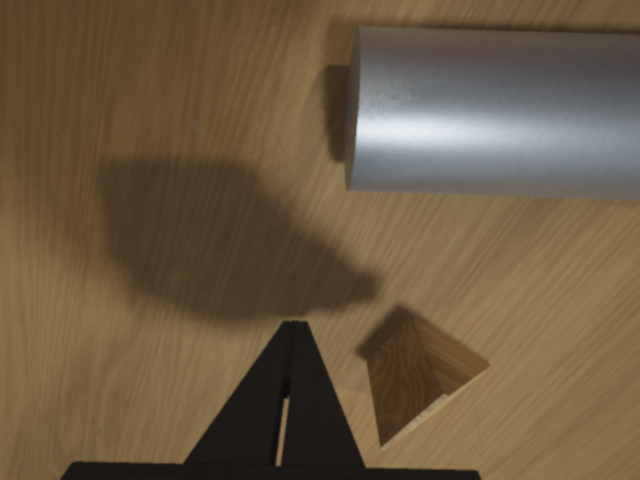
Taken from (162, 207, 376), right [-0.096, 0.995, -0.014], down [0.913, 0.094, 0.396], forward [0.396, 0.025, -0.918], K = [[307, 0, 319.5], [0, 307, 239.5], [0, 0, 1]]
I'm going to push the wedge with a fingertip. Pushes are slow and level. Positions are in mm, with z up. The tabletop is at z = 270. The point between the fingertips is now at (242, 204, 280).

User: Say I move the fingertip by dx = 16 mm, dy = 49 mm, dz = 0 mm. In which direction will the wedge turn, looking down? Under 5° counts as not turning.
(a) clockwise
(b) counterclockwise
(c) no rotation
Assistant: c

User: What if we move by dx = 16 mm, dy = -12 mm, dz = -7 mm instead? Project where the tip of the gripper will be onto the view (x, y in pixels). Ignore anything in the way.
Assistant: (268, 345)

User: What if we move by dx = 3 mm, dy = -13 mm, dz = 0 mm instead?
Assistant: (263, 332)
